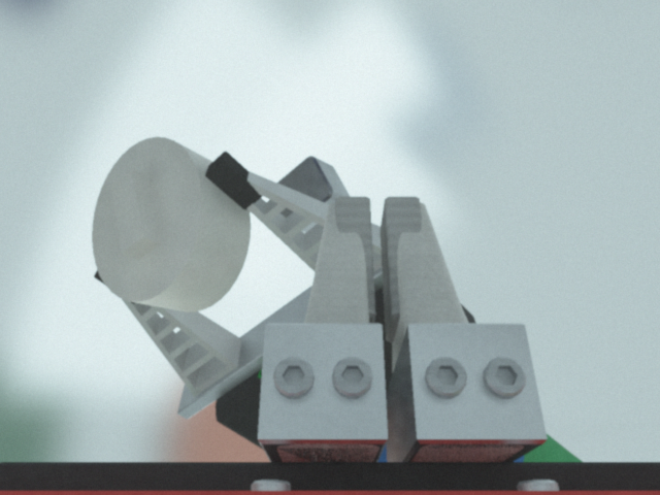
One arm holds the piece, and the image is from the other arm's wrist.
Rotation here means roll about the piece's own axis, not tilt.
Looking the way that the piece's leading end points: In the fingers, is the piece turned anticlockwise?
yes

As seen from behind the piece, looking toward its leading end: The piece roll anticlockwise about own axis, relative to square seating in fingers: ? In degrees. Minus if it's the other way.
5

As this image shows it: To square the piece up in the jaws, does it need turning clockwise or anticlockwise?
anticlockwise
